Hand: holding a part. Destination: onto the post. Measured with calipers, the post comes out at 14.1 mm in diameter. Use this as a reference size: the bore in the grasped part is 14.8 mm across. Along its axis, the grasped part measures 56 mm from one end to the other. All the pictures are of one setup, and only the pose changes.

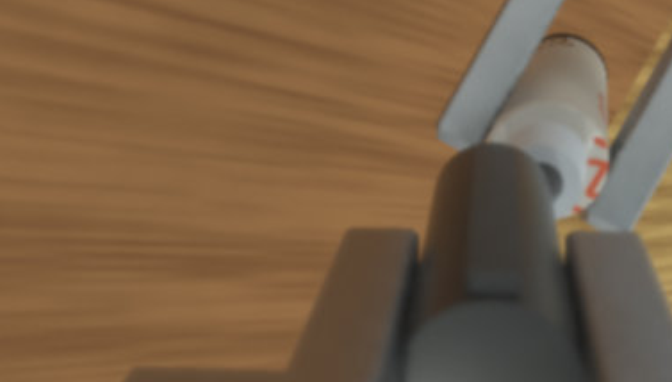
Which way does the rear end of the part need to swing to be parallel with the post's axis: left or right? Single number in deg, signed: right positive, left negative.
-6

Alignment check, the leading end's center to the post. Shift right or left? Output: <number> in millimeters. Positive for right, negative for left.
+7

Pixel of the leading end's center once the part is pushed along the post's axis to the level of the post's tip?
[492, 196]

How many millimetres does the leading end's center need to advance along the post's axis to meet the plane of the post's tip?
1 mm

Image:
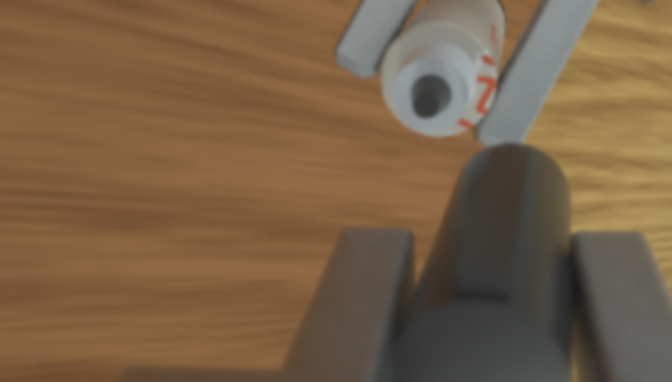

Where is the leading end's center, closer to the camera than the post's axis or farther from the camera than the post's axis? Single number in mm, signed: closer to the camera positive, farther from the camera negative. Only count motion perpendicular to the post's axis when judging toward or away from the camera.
-8

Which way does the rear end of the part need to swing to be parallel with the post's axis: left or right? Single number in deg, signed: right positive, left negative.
+2

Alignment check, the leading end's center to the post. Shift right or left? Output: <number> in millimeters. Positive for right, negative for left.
-16

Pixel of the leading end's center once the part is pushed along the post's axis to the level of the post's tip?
[513, 176]

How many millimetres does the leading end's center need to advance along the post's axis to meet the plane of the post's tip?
Hard to tell when looking along the axis: roughly 0 to 13 mm. A look from the side would settle it.

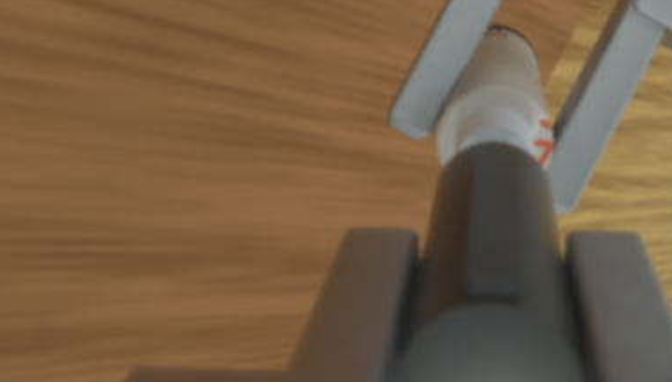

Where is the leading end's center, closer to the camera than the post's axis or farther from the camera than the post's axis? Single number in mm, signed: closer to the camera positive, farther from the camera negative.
0

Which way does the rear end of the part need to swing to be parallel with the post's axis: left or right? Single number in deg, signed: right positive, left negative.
0

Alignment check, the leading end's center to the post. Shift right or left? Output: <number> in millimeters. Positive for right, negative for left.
0

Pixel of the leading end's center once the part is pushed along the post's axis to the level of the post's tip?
[493, 177]

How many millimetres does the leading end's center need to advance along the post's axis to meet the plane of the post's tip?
10 mm

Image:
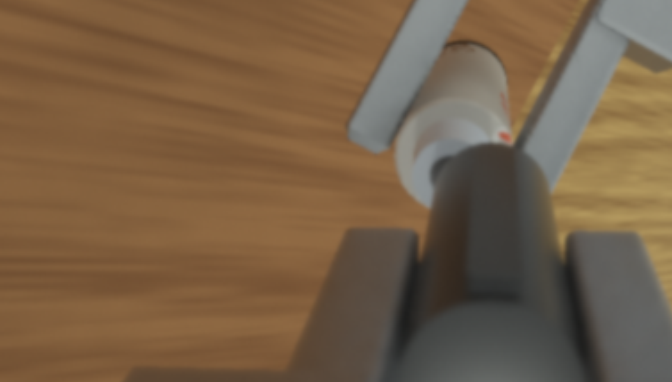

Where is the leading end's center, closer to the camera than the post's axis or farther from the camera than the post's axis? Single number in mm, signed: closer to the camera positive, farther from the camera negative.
+1

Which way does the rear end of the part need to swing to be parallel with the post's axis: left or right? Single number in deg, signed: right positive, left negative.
0

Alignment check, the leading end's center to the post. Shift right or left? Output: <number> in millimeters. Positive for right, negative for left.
-7

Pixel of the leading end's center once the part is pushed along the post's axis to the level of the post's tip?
[491, 187]

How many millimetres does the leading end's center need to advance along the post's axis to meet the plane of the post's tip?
5 mm

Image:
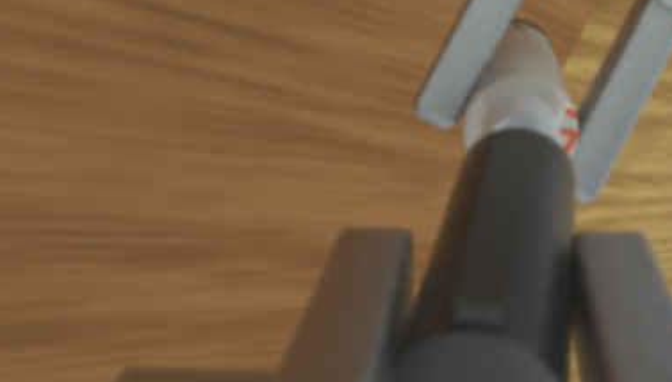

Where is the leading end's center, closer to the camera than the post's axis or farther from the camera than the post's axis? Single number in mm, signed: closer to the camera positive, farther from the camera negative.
+1

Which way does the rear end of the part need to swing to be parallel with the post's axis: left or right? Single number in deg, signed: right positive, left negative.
+6

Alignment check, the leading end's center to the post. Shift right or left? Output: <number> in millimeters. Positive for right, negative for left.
+1

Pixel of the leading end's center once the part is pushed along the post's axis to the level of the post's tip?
[515, 157]

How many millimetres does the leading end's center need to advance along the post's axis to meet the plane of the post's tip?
14 mm

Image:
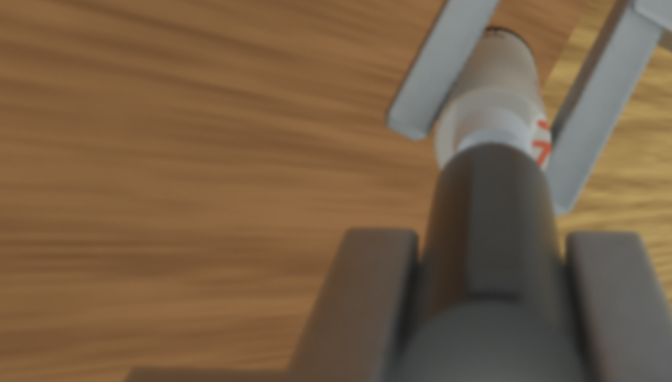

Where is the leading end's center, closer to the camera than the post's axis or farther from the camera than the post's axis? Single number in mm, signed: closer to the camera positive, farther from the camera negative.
0

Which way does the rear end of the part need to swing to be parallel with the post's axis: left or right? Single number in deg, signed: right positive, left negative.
0

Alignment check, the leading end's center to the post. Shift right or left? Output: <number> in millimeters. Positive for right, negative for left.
0

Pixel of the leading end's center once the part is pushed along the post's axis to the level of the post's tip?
[492, 179]

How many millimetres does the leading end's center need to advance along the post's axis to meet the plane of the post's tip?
10 mm

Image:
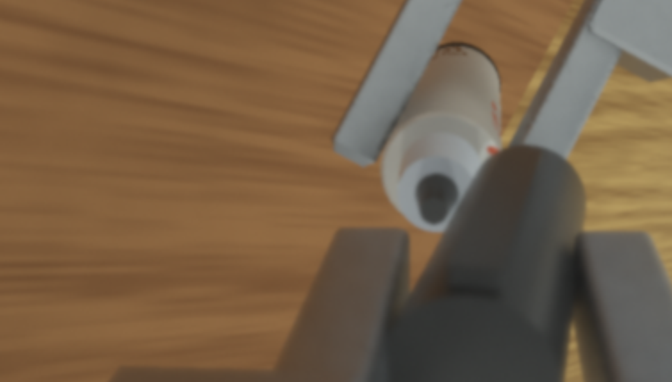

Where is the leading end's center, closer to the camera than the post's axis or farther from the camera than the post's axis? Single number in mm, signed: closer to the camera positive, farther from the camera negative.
+3

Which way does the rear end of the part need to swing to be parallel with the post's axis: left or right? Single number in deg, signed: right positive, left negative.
+7

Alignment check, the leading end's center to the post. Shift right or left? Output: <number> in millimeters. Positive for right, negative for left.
-14

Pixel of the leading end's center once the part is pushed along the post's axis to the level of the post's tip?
[527, 197]

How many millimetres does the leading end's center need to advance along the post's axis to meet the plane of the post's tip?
1 mm

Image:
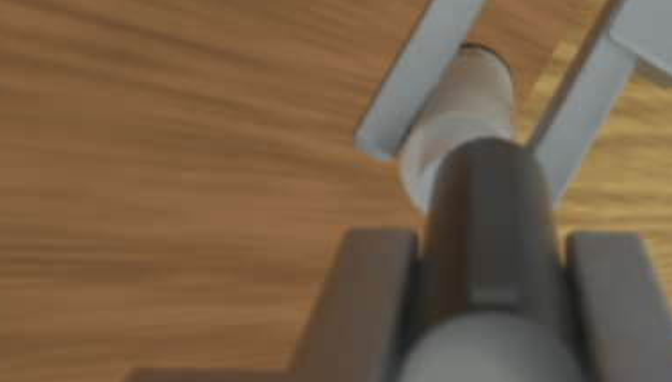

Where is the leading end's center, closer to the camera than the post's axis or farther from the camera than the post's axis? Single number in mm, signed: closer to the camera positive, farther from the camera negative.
+5

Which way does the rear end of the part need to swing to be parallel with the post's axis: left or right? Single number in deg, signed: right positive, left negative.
-1

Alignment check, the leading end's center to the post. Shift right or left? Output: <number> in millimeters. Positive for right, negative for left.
-5

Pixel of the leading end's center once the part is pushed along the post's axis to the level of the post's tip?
[490, 182]

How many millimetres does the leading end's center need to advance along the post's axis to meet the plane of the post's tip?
5 mm
